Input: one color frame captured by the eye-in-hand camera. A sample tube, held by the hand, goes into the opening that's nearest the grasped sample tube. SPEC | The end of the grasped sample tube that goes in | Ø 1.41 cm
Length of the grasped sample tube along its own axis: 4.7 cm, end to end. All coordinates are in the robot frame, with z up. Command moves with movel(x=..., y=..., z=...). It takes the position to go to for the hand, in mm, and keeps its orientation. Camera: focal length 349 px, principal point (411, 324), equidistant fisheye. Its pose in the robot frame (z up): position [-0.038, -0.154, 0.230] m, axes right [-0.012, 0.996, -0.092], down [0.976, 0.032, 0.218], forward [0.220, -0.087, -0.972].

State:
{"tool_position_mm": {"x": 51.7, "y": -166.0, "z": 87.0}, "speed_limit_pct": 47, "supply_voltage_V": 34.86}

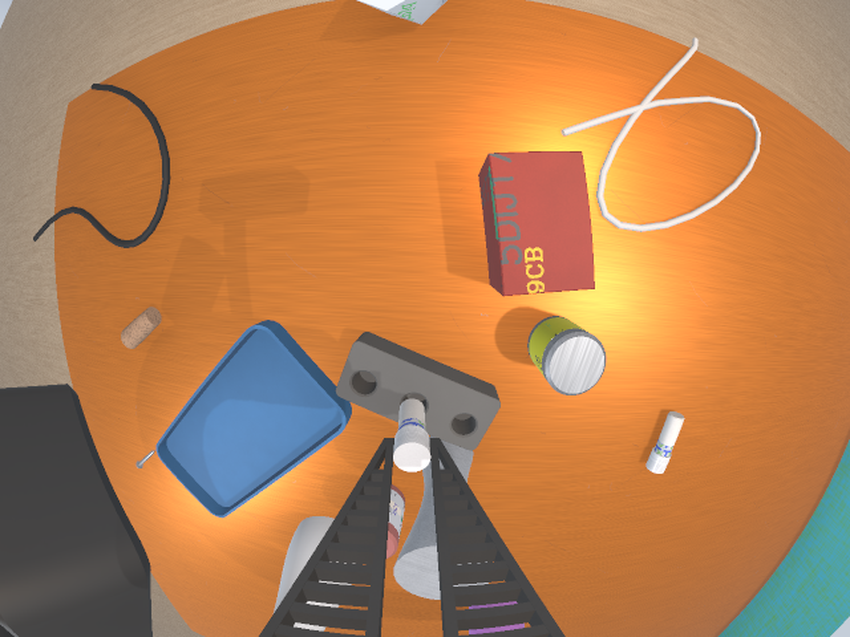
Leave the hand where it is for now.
movel(x=51.7, y=-166.0, z=87.0)

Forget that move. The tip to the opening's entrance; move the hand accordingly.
movel(x=51.3, y=-165.0, z=83.4)
